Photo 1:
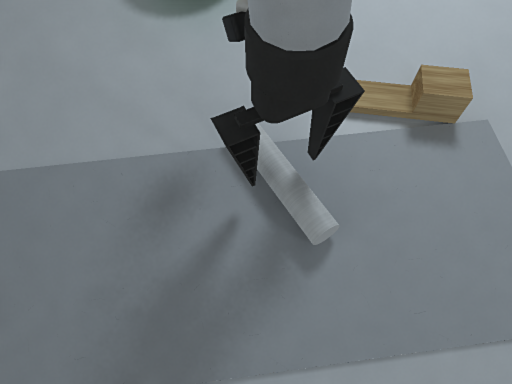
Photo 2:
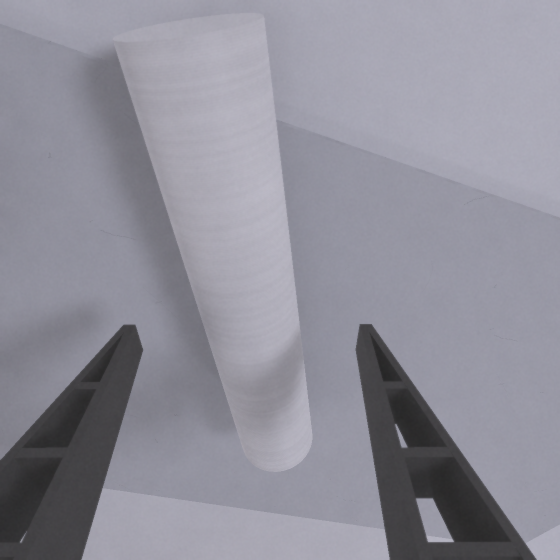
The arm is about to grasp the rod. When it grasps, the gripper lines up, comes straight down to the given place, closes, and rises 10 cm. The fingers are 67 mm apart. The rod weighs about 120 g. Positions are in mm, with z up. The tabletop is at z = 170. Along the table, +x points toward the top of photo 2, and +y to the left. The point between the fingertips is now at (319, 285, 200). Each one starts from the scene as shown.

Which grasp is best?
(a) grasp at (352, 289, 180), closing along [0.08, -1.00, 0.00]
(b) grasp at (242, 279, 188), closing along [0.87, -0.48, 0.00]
(a)

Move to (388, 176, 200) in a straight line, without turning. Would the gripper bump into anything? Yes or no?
Yes

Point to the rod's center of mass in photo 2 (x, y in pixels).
(248, 305)

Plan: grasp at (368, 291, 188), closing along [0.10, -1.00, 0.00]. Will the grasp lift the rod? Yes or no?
Yes

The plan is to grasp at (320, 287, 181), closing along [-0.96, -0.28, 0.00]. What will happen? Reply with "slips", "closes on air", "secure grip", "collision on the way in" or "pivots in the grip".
collision on the way in

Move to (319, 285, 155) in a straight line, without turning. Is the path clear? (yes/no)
no

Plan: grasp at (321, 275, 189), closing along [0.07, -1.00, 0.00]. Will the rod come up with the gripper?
Yes

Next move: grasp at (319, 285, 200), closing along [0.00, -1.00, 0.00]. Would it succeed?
No.

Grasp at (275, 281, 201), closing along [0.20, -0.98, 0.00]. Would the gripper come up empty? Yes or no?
Yes

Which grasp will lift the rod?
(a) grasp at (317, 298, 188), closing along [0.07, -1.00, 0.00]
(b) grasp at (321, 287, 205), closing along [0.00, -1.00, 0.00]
(a)

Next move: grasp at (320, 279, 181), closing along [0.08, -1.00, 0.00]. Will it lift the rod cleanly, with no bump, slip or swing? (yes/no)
yes

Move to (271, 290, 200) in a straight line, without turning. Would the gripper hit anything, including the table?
No
